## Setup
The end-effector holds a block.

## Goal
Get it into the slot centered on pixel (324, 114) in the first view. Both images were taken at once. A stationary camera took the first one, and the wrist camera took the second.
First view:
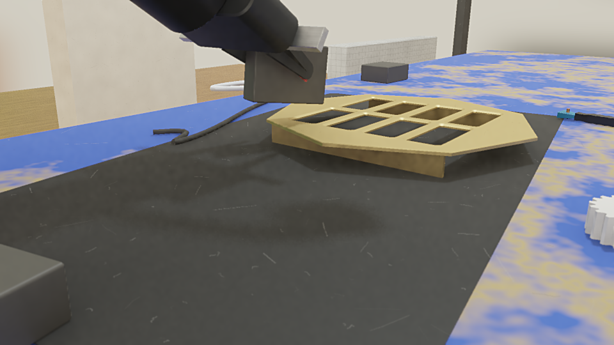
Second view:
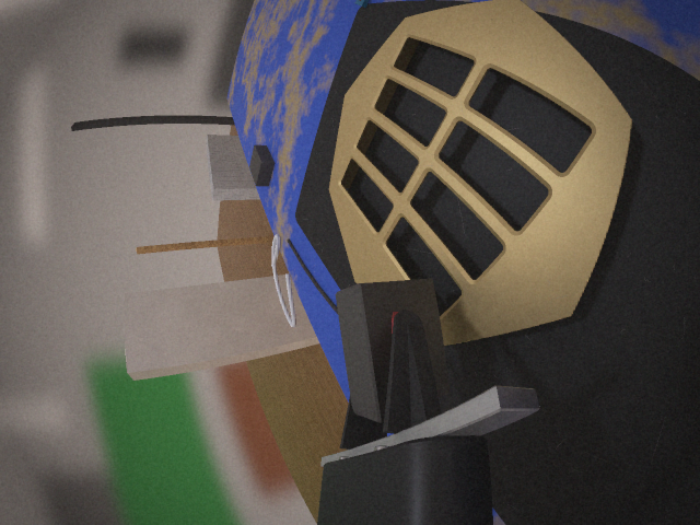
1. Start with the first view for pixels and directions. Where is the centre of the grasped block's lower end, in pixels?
(283, 101)
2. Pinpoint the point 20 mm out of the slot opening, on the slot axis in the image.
(324, 90)
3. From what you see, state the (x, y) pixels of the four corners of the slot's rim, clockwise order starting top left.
(289, 118), (332, 107), (356, 111), (314, 123)
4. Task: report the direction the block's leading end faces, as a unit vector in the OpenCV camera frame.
[-0.08, 0.97, 0.23]
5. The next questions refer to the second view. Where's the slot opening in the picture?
(418, 265)
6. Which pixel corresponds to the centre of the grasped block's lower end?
(427, 337)
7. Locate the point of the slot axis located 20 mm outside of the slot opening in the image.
(393, 269)
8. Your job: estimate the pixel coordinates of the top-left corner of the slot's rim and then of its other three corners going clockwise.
(400, 214), (462, 293), (435, 319), (383, 243)
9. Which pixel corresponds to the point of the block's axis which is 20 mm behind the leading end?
(398, 345)
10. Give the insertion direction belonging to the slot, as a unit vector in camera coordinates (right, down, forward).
[0.82, -0.09, 0.56]
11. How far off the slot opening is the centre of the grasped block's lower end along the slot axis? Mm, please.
14.9 mm
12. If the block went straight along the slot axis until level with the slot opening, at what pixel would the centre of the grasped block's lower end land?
(444, 330)
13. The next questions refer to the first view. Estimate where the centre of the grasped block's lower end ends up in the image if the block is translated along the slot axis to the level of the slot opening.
(283, 120)
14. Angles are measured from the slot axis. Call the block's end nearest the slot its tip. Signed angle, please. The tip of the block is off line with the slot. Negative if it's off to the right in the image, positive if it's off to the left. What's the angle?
4°
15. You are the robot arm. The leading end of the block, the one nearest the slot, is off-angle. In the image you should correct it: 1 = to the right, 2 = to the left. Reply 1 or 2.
1
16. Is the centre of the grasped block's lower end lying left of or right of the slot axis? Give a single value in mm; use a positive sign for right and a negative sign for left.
-31.8
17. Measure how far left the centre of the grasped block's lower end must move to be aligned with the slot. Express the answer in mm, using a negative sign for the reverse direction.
-31.8
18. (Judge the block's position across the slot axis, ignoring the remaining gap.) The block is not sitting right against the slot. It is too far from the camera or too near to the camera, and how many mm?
Too near to the camera, by 24.1 mm.
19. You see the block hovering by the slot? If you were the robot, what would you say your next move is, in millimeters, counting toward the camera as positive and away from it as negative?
-24.1 mm
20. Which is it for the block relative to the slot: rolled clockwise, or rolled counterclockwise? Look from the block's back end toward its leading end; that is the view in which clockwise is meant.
clockwise
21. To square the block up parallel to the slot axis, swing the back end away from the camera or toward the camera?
toward
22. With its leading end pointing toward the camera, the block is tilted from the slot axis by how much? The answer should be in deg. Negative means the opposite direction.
5
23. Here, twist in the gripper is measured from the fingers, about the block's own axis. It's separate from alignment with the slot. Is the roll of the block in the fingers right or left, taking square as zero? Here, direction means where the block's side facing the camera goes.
left
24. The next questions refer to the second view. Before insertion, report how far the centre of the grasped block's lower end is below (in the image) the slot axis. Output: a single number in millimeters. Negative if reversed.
39.4
